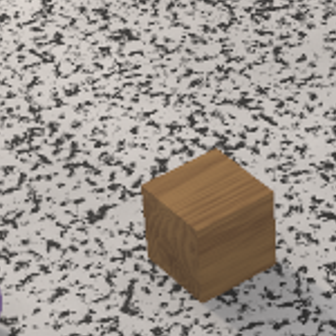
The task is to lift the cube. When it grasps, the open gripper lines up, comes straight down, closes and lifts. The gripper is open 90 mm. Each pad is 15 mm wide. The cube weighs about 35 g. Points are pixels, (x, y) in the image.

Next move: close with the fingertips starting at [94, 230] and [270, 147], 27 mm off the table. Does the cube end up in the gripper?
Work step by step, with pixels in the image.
Way in: clear.
The fingers overlap it by 12 mm from their tips.
Width at the pads: 38 mm
Once gripped, the pads press on it head-on.
Weight: about 35 g
Center of mass: [209, 225], 17 mm horizontally from the middle of where it's gripped
The pads can hold that.
Answer: Yes
